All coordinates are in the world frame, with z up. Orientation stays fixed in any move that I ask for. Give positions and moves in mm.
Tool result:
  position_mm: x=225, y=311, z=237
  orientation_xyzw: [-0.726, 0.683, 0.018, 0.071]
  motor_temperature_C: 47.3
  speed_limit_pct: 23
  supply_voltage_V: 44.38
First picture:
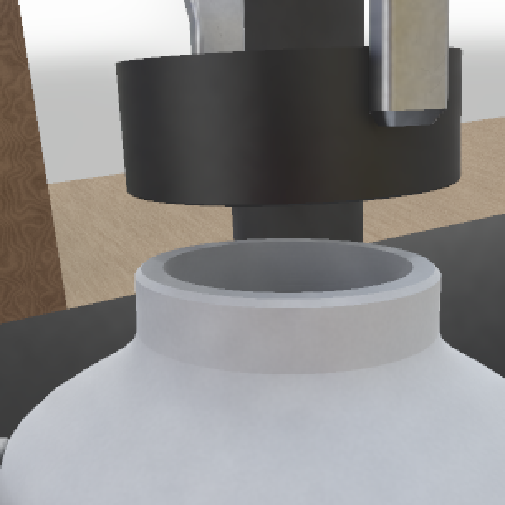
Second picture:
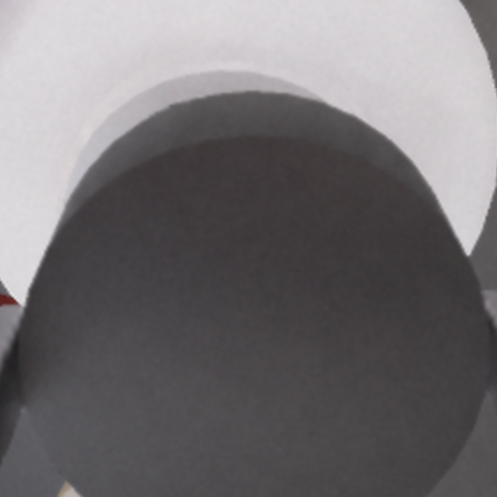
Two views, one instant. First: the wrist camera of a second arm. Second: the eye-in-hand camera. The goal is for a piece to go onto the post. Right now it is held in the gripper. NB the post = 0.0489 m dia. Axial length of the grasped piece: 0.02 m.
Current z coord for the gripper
237
